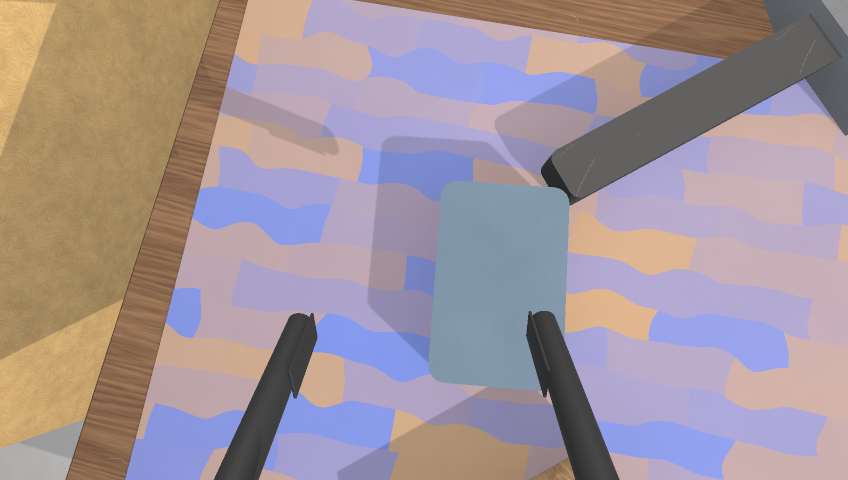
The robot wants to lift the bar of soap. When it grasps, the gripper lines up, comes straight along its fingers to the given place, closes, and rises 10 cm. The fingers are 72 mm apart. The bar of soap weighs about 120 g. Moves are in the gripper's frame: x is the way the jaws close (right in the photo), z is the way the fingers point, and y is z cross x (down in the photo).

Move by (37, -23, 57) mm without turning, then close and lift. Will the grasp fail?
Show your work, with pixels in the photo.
Open fingertips: (424, 197) and (593, 194)
Their height above the table: 45 mm
Way in: clear.
Between the pads: nothing. They close 17 mm short of it.
Answer: Yes.

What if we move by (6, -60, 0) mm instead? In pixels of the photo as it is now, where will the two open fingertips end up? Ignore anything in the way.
(307, 154) and (568, 148)

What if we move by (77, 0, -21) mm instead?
(556, 367) and (804, 366)
